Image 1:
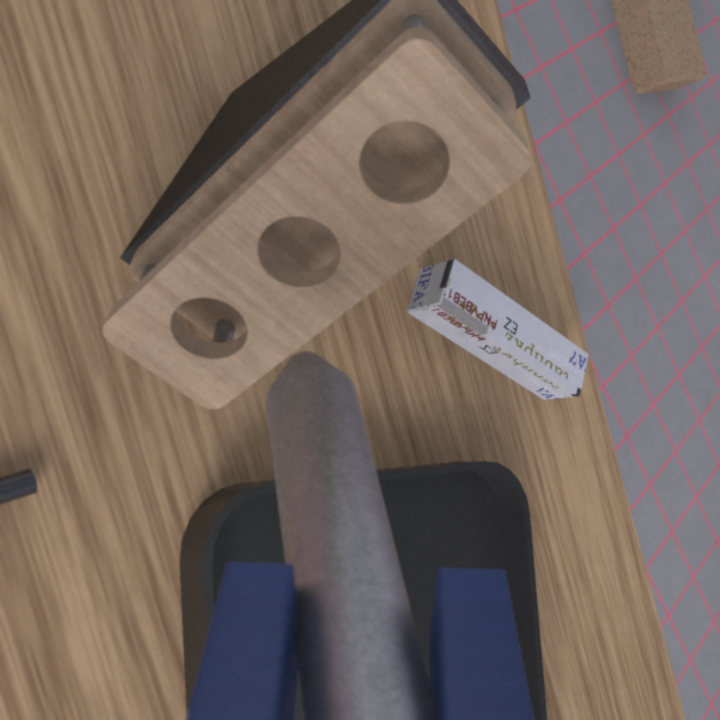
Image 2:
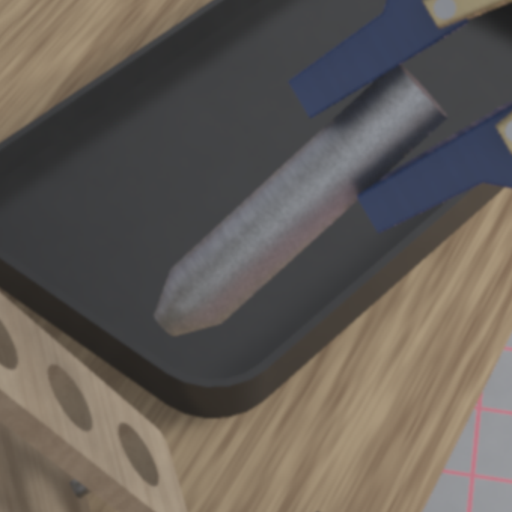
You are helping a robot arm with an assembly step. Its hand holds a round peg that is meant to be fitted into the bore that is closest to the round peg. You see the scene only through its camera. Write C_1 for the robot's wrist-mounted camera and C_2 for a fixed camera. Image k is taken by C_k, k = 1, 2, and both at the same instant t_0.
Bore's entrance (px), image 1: x=299, y=252
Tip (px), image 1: x=304, y=364
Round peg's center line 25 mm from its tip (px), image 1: x=322, y=461
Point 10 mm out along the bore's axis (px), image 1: x=294, y=280
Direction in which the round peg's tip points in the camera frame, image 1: [-0.17, -0.63, 0.75]
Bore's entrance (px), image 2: x=70, y=397
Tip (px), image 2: x=164, y=324
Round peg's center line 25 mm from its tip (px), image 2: x=246, y=249
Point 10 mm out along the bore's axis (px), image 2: x=107, y=375
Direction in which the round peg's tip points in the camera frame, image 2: [-0.72, 0.65, 0.22]
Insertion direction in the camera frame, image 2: [-0.84, 0.49, 0.21]
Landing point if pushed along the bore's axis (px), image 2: x=73, y=378
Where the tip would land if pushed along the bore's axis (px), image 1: x=314, y=289
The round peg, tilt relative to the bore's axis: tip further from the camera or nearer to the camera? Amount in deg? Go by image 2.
1° further
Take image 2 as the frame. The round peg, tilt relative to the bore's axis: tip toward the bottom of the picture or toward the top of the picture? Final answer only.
Down
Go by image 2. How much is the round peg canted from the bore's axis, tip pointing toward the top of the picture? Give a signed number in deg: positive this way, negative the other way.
-11
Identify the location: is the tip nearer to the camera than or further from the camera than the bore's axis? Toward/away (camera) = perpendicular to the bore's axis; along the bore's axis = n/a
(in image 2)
Further
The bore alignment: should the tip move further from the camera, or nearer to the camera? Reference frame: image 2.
Nearer
